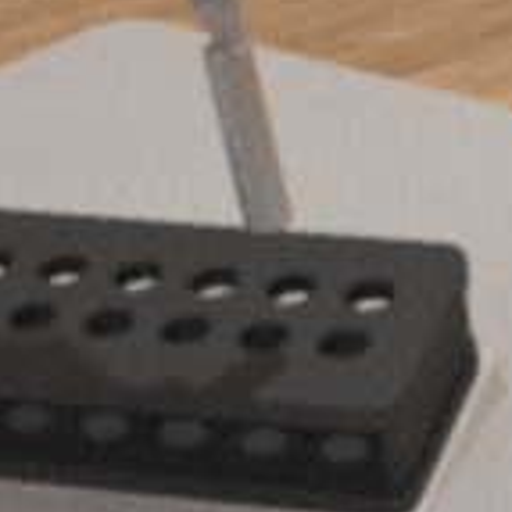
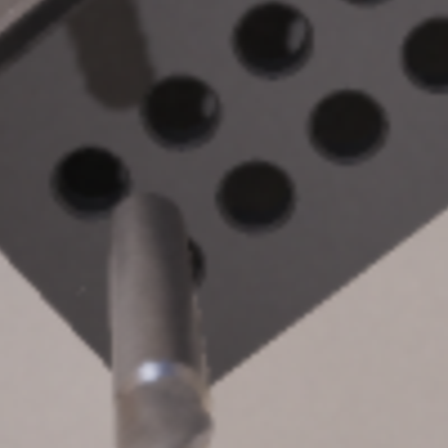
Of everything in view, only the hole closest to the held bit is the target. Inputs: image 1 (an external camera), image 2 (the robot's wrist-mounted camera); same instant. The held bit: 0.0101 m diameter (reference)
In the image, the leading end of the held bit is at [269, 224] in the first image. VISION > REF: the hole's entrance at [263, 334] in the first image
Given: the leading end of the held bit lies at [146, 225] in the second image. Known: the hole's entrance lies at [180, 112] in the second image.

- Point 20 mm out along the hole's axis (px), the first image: [250, 257]
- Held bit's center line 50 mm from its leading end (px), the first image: [217, 10]
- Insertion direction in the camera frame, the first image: [0.12, 0.77, 0.62]
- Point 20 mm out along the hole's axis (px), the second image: [176, 170]
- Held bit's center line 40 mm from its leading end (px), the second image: [162, 398]
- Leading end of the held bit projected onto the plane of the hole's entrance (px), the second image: [156, 136]
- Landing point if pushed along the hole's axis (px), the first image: [288, 334]
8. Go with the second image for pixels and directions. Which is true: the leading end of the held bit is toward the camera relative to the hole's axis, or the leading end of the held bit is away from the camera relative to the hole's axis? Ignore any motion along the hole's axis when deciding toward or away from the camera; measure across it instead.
Away
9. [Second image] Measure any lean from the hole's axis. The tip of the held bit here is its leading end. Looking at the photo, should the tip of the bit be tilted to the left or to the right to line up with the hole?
To the right.
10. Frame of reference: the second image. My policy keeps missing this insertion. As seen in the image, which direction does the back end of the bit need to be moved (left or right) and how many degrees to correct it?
Left, 5.2 degrees
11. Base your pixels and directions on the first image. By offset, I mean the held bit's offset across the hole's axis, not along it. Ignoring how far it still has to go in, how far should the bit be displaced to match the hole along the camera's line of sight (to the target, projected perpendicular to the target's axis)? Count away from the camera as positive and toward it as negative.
+1.7 mm
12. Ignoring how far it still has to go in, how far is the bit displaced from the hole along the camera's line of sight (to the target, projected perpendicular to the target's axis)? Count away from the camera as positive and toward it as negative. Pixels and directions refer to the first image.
-1.7 mm
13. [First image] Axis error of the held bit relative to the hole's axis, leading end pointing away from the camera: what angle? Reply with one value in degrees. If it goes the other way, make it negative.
-4.1
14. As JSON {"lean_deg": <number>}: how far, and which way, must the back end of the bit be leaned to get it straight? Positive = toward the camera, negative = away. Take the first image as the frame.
{"lean_deg": 4.1}
